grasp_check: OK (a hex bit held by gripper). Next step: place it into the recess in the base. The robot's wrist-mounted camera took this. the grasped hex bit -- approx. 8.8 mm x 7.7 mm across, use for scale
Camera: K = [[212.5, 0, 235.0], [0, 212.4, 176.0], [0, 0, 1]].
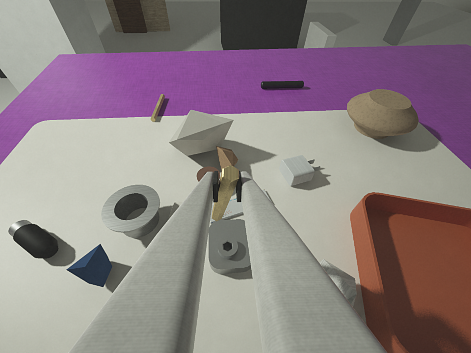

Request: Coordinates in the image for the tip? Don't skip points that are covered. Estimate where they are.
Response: (216, 215)

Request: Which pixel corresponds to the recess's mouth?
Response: (227, 246)

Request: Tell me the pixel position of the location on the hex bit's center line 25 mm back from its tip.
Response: (220, 205)

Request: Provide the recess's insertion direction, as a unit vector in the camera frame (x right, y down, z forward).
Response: [-0.03, 0.65, 0.76]

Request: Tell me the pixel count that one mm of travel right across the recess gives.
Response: 1.1

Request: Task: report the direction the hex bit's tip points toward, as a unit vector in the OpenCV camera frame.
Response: [-0.16, 0.43, 0.89]

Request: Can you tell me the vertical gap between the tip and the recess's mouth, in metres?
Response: 0.0433 m

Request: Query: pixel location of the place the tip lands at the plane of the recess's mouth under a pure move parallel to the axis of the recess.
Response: (218, 239)

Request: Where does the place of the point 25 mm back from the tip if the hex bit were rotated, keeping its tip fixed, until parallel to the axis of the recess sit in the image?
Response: (215, 197)

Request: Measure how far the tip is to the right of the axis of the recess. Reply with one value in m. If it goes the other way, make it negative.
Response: -0.0080

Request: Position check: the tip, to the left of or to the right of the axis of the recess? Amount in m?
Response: Left, 0.0080 m

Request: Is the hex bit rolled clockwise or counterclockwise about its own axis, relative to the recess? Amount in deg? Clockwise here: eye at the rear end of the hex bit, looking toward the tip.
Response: Clockwise, 3°

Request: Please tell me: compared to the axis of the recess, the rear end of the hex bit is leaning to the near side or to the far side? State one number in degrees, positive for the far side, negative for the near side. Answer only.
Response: -15

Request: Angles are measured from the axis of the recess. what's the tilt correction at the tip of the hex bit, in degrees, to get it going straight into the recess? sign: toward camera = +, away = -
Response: +15°

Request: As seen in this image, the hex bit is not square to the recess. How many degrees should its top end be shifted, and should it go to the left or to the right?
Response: 7 degrees, to the left

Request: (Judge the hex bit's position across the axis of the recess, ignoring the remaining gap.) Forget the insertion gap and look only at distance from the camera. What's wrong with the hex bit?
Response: Too far from the camera.

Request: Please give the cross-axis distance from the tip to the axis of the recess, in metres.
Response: 0.0102 m
